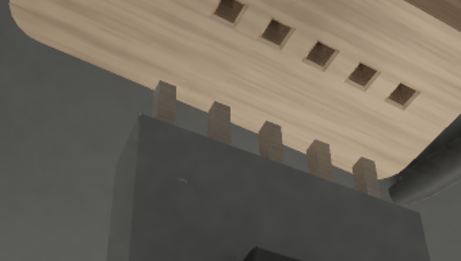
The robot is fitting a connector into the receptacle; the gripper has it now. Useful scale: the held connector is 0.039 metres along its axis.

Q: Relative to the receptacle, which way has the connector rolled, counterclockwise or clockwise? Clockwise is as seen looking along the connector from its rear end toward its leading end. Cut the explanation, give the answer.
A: counterclockwise
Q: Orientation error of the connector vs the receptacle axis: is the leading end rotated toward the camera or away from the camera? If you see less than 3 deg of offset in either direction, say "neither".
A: neither
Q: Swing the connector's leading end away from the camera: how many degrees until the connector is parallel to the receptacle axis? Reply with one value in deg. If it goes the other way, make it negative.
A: 0
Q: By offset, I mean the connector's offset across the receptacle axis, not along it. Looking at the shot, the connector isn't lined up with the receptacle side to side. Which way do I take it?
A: Right
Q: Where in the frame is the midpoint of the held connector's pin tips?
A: [269, 129]
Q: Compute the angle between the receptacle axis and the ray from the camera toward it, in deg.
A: 36 deg
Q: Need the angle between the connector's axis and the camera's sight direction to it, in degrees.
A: 41 deg
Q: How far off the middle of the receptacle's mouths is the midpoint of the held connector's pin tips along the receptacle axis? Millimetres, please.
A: 15.2 mm
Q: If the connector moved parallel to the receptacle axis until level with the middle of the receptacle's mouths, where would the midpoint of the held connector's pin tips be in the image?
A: [264, 61]
